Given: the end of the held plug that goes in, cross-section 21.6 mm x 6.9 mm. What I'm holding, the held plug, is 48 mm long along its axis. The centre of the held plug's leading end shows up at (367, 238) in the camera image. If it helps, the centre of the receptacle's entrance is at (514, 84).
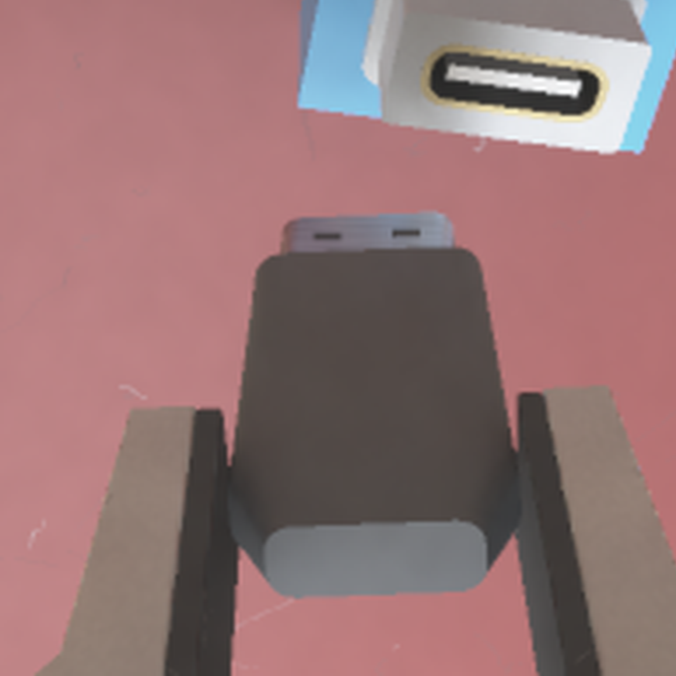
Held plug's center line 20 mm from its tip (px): (370, 342)
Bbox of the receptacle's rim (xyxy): [429, 51, 600, 116]
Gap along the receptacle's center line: 9.7 mm
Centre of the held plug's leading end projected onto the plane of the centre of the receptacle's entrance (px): (365, 185)
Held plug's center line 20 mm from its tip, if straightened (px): (374, 369)

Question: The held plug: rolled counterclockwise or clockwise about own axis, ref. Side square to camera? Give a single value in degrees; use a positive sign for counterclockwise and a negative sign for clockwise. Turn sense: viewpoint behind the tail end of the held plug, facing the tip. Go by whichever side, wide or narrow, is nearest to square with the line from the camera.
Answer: 1

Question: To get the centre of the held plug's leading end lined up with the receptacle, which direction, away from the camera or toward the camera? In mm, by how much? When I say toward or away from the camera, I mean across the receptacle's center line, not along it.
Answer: 13.2 mm toward

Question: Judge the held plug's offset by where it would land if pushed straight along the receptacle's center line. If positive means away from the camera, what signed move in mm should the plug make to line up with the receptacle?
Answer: -13.2 mm

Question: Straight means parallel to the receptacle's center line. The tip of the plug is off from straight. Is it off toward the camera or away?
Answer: away

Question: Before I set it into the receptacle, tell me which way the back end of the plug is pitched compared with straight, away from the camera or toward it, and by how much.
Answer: Toward the camera by 10°

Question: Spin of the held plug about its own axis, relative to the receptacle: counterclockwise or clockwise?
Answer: Counterclockwise
